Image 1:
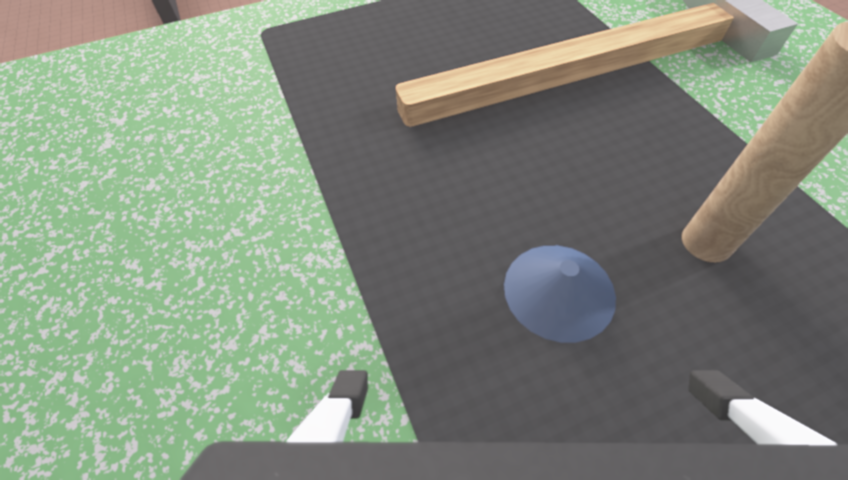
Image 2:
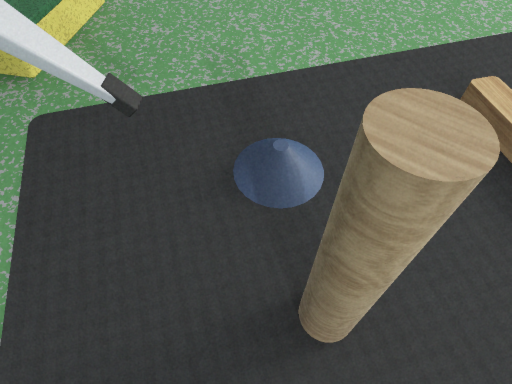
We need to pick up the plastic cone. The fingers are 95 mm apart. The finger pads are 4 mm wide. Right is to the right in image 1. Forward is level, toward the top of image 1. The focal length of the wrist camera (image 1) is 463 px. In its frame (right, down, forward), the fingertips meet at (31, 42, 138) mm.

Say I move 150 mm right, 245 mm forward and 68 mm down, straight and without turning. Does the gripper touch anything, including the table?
Yes

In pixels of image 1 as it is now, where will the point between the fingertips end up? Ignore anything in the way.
(679, 67)

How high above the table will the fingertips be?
-12 mm

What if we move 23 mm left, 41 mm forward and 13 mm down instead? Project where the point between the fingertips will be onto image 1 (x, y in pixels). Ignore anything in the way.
(444, 281)

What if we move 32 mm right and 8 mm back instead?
(641, 407)

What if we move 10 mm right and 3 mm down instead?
(559, 383)

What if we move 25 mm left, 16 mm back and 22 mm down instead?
(444, 453)
